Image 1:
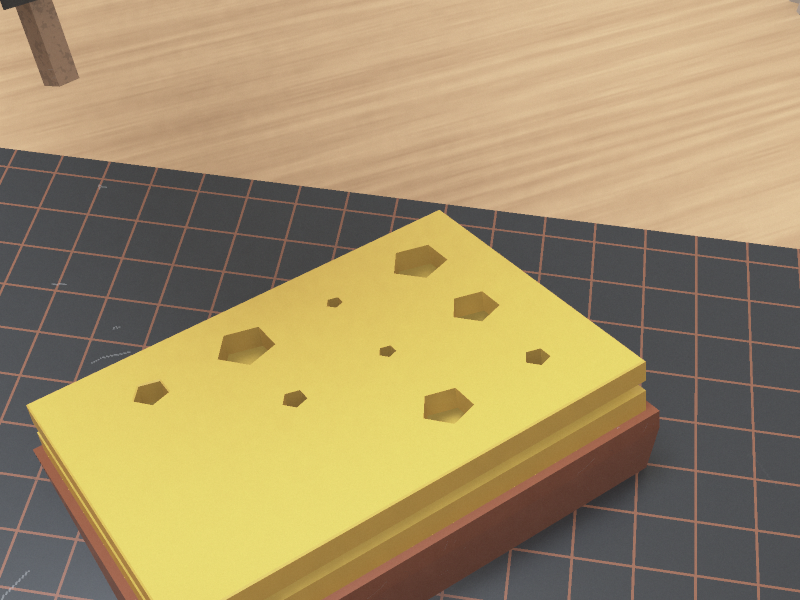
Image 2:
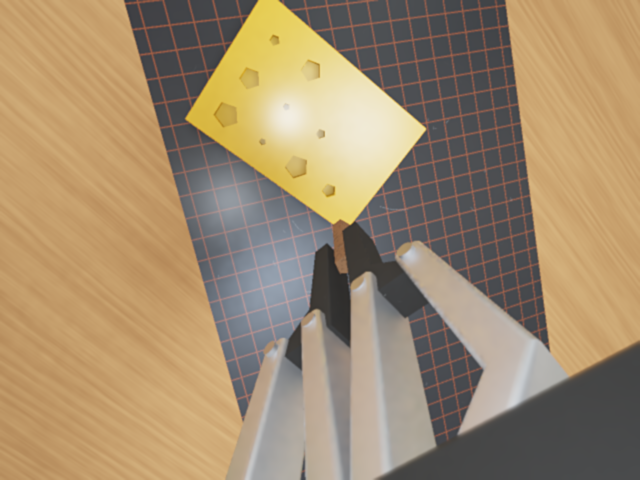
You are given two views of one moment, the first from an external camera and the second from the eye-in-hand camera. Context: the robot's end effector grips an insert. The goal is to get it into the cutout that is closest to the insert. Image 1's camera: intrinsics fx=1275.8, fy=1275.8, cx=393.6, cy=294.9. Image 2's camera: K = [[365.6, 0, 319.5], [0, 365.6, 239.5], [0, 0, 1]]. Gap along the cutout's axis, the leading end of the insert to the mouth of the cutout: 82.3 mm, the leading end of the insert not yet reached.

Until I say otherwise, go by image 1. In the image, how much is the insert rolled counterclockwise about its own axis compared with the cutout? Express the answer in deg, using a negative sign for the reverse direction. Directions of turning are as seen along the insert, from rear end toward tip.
-11
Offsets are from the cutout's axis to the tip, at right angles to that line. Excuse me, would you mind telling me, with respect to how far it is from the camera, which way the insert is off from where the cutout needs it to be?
Too far from the camera
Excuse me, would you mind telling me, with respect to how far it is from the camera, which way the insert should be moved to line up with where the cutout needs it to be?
Nearer the camera
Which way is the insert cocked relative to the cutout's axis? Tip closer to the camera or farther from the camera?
Closer
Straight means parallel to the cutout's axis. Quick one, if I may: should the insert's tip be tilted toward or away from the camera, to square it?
Away
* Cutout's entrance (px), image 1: (150, 392)
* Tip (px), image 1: (63, 79)
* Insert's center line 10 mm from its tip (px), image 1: (46, 33)
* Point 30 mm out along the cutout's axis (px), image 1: (118, 293)
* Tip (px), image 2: (340, 226)
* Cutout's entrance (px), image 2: (329, 190)
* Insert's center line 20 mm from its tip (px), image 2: (343, 247)
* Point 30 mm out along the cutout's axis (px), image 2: (334, 200)
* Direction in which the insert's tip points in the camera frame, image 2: [0.00, -0.43, 0.90]
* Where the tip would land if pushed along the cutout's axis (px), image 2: (323, 190)
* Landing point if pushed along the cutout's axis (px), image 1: (157, 381)
